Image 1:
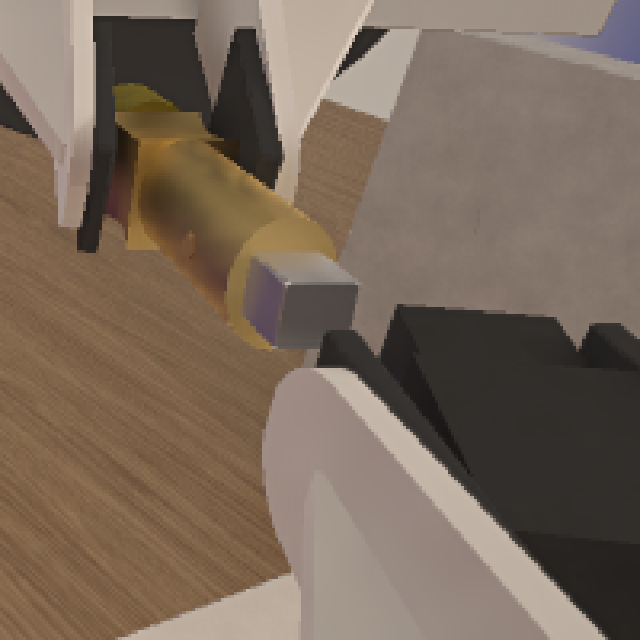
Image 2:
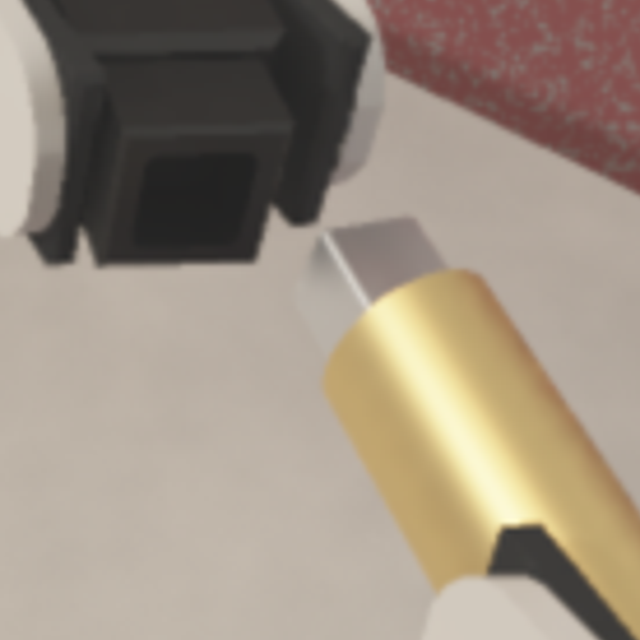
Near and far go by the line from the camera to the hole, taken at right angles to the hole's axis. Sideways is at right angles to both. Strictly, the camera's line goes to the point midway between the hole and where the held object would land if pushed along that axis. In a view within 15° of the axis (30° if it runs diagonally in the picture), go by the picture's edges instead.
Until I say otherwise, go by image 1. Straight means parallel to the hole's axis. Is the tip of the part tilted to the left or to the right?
The tip is tilted to the right.

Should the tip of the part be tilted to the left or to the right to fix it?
The tip should be tilted to the left.

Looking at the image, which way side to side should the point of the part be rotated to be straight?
Left

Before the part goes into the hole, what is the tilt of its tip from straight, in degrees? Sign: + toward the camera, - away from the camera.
+3°

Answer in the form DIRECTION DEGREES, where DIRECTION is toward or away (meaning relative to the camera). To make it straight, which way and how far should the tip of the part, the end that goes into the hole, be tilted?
away 3

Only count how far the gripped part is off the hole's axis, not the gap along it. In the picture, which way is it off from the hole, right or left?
left
